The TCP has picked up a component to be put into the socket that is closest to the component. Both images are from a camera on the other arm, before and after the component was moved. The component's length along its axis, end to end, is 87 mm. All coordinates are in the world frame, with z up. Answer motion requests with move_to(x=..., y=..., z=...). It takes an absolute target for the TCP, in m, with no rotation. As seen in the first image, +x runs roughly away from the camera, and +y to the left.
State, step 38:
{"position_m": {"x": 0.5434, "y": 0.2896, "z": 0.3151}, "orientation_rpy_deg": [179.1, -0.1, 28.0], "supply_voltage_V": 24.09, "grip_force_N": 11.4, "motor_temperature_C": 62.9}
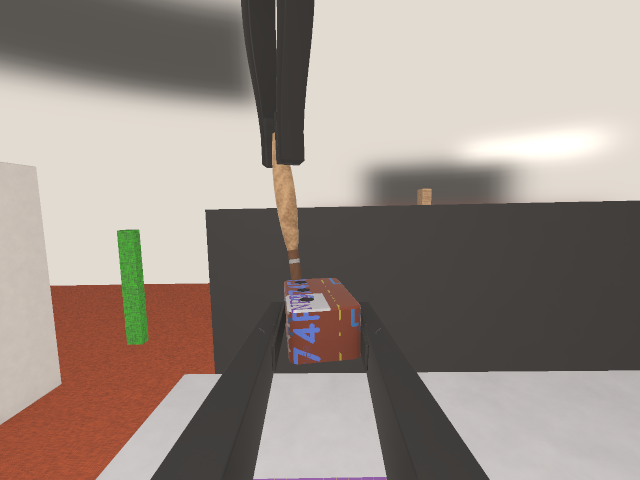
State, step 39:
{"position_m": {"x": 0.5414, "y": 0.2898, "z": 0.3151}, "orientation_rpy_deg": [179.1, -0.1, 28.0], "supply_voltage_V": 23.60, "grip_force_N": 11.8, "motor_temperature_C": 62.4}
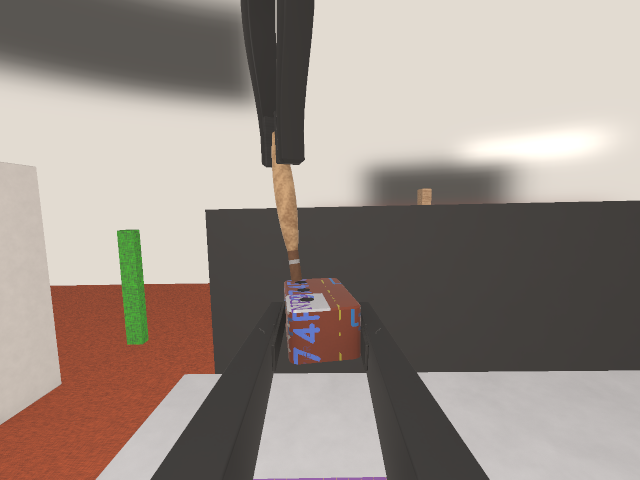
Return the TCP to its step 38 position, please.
move_to(x=0.5434, y=0.2896, z=0.3151)
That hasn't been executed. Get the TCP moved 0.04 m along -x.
move_to(x=0.5014, y=0.2898, z=0.3151)
